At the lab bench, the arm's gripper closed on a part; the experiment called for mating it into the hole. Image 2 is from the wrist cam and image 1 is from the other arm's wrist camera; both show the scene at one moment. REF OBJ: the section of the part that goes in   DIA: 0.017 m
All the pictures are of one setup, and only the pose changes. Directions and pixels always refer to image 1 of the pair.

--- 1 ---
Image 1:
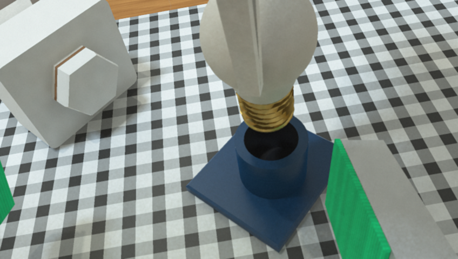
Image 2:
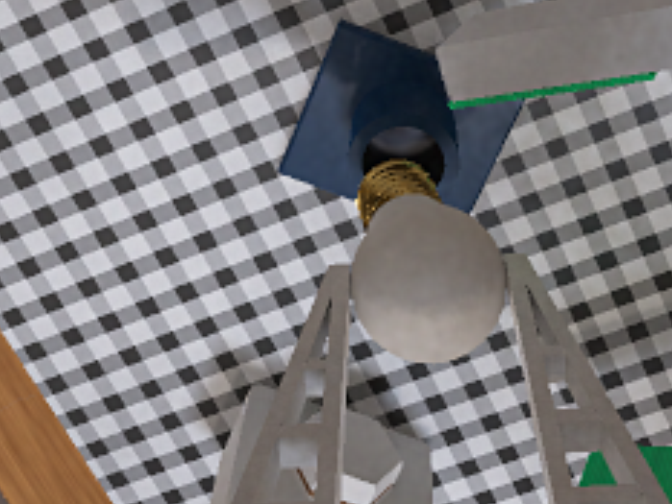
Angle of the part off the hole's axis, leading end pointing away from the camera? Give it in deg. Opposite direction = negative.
10

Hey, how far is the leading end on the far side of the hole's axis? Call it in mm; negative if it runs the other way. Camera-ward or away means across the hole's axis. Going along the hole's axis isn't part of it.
1.9
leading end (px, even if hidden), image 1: x=267, y=110
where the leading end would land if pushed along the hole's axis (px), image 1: x=268, y=133
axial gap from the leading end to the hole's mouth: 12.1 mm

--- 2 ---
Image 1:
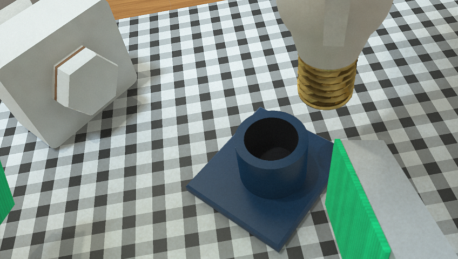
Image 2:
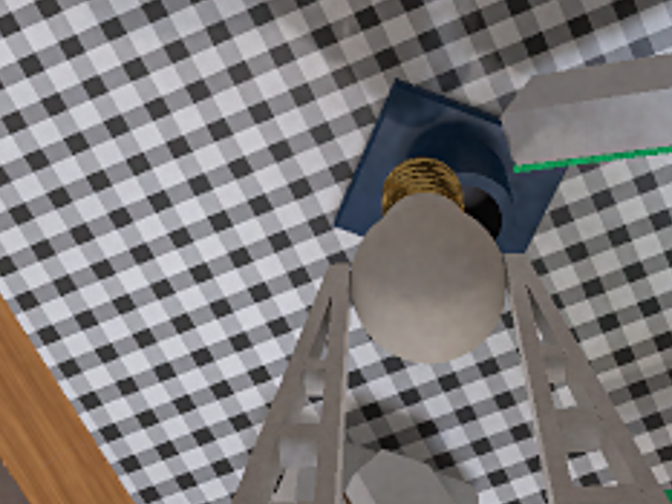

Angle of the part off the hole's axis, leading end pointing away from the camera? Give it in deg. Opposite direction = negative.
0

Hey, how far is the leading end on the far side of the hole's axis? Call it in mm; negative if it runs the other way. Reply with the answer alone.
7.1
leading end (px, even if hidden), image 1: x=324, y=91
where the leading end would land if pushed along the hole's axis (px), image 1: x=321, y=122
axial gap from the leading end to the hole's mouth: 15.2 mm

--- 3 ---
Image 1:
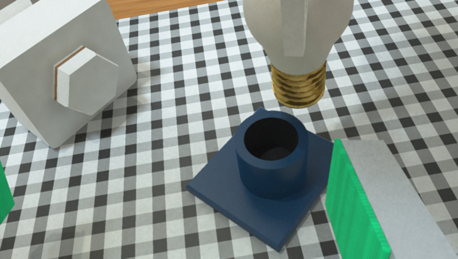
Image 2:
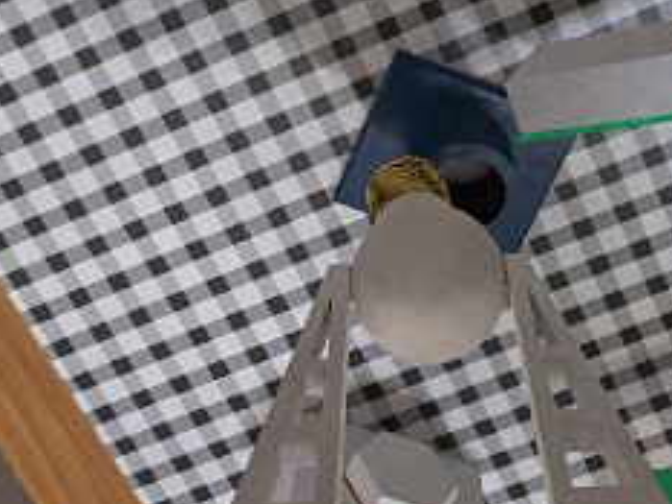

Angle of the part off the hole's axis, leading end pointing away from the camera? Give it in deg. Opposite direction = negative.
5

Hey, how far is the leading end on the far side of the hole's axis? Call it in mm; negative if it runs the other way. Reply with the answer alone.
11.5
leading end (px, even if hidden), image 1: x=298, y=89
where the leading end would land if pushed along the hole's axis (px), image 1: x=297, y=111
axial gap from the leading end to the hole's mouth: 11.0 mm
